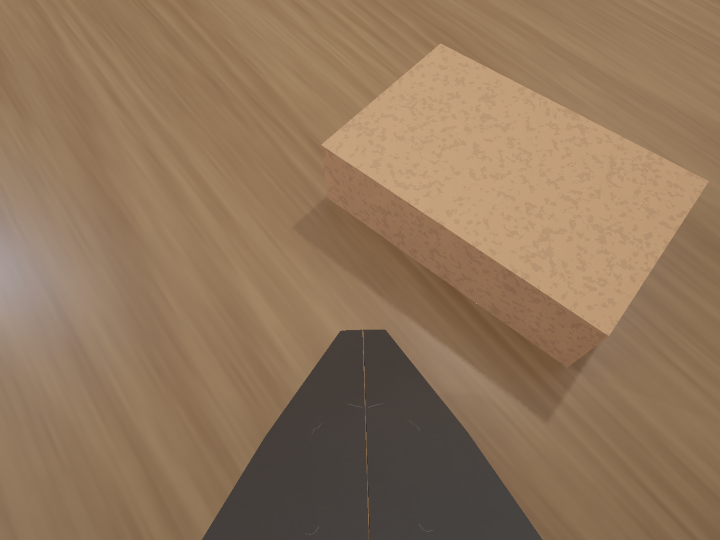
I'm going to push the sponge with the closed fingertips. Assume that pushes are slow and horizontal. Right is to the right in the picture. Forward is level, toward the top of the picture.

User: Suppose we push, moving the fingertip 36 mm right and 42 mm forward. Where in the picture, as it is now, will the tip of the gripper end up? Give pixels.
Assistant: (468, 220)

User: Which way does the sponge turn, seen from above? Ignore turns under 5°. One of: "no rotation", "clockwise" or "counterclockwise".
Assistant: no rotation
